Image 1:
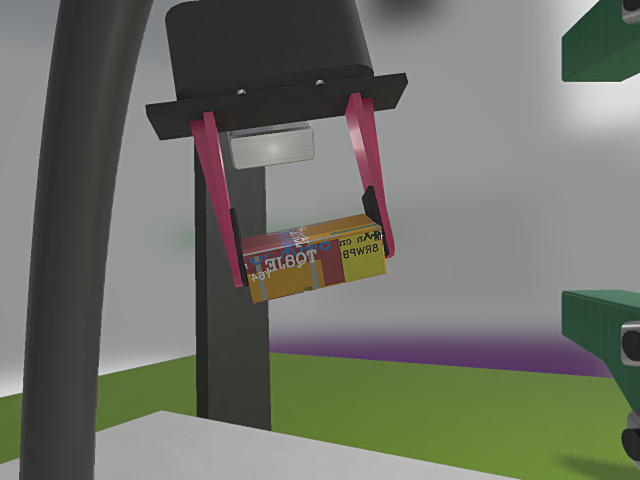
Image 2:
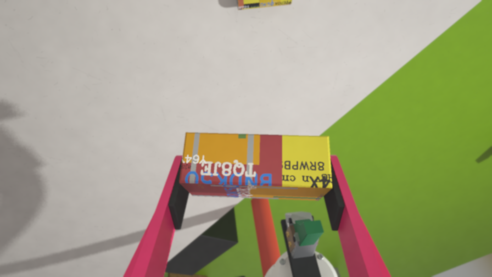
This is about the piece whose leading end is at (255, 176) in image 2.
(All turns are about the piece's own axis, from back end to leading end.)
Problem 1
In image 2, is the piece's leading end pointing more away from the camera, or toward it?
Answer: Away
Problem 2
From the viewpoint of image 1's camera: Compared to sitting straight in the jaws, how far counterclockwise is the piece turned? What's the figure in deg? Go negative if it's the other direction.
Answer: 2
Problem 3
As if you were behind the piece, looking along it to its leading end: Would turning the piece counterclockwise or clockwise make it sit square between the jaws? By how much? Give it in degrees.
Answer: 2° counterclockwise
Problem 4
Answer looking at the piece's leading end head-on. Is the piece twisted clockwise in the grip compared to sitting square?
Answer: No
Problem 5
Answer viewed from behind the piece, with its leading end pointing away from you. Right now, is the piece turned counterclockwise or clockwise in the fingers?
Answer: Clockwise
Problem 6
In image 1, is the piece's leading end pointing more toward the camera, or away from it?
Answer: Toward
